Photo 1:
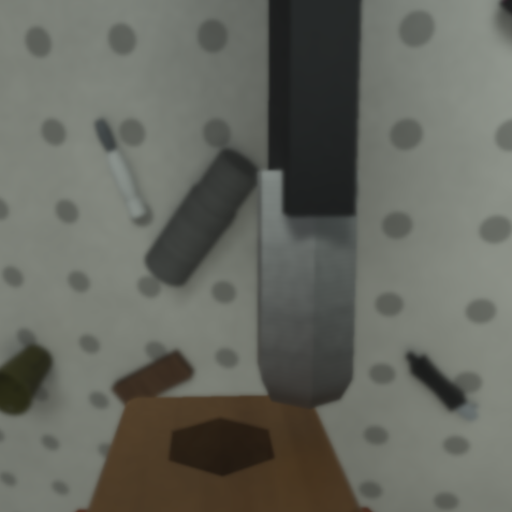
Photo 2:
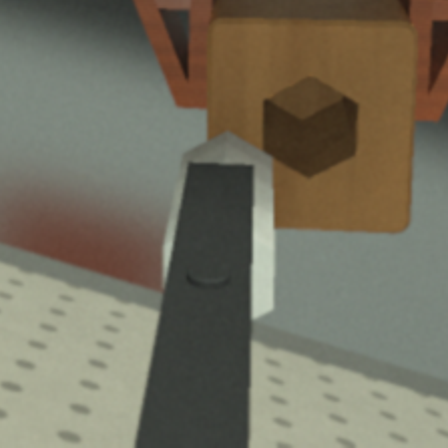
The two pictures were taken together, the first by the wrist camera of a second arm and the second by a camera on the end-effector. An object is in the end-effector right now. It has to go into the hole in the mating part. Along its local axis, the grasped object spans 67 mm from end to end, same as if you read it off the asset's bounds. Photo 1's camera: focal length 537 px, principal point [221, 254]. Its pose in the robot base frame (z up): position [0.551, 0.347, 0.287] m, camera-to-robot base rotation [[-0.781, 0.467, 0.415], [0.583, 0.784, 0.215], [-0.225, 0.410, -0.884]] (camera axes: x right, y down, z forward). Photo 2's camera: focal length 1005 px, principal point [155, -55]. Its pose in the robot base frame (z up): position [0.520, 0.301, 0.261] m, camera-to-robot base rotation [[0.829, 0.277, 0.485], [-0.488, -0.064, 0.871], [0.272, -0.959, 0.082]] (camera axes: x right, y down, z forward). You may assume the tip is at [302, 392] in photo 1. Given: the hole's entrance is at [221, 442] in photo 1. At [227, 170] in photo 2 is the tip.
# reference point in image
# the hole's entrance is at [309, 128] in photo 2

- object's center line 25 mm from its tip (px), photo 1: [306, 71]
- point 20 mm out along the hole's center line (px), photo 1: [218, 178]
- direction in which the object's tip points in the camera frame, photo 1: [0.01, 0.99, 0.15]
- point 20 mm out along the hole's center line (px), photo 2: [324, 237]
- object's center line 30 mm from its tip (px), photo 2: [208, 392]
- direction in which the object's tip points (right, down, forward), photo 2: [0.10, -0.17, 0.98]
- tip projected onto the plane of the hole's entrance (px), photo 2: [228, 157]
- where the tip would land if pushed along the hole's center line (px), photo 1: [302, 424]
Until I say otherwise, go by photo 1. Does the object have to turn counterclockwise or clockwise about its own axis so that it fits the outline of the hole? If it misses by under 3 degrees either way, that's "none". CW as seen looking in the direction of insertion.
none
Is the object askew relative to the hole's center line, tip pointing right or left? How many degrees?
0 degrees
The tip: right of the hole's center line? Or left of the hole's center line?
right
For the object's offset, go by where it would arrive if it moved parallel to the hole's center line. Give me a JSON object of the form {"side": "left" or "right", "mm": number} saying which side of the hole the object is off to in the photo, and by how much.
{"side": "right", "mm": 6}
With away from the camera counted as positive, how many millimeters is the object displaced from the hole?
3 mm
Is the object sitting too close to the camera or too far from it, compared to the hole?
Too far
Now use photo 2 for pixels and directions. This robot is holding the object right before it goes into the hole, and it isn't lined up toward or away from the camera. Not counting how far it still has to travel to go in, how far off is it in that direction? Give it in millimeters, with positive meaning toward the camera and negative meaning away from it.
-3 mm
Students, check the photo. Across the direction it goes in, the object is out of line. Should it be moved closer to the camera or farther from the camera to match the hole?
Closer
